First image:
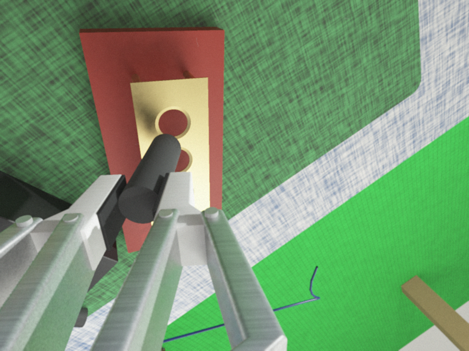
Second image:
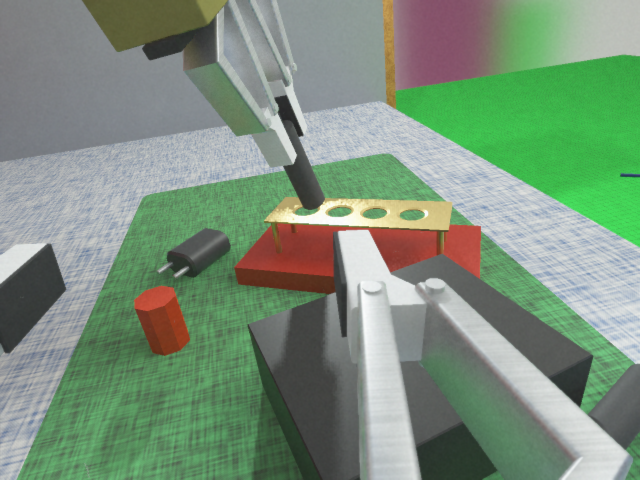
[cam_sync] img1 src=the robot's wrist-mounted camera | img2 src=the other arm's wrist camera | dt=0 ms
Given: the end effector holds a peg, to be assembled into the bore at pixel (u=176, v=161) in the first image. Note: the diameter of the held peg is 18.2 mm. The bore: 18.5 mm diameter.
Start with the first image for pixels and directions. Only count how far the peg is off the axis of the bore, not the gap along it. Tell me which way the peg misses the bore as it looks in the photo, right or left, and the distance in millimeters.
Left, 2.3 millimeters

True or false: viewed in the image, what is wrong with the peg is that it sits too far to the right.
False

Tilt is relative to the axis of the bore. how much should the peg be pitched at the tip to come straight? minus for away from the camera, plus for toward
+13°

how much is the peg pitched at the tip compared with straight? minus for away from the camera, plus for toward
-13°

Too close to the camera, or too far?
Too close.

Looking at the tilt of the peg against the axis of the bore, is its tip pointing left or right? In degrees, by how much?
17 degrees right
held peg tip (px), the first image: x=166, y=147
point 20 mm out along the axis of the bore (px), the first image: x=183, y=176
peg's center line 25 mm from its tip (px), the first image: x=158, y=164
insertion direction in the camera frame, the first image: [-0.37, -0.52, 0.77]
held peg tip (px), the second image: x=313, y=201
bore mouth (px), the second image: x=339, y=211
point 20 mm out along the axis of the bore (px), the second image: x=337, y=186
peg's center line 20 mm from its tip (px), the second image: x=304, y=181
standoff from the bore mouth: 11.1 mm
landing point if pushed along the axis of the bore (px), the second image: x=315, y=214
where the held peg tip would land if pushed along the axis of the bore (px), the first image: x=162, y=140
